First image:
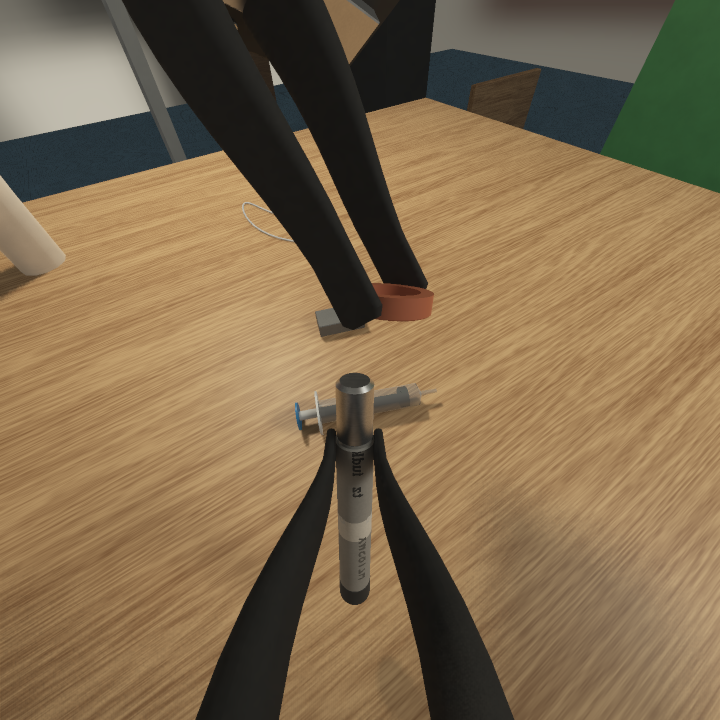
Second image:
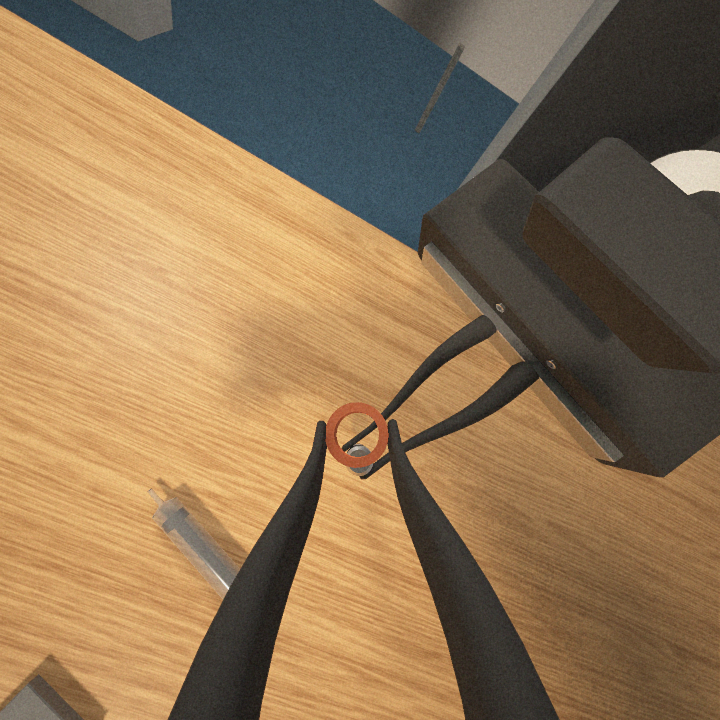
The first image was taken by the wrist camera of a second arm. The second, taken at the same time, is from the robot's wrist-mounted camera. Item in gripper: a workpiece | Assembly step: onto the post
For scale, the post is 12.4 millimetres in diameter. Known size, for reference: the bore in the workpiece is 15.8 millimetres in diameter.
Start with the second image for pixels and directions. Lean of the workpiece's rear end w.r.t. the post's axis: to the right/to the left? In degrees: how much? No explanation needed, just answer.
6° left
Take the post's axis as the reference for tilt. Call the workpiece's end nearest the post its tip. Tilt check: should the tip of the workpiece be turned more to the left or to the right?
left
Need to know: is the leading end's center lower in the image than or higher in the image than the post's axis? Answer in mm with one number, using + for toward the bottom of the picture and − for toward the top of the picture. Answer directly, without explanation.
-10.7
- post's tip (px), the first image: (354, 380)
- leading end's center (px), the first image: (388, 310)
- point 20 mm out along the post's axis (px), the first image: (354, 319)
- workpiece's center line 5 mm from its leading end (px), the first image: (390, 291)
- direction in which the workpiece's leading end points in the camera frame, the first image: [-0.06, 0.93, 0.36]
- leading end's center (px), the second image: (357, 434)
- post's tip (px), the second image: (359, 461)
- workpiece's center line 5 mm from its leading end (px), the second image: (356, 434)
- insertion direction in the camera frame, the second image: [0.01, 0.26, 0.97]
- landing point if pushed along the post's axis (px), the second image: (357, 435)
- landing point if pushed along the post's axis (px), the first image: (384, 389)
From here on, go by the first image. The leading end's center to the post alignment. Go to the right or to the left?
left
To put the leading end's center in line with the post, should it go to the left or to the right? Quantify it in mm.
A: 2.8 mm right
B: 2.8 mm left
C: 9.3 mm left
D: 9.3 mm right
C
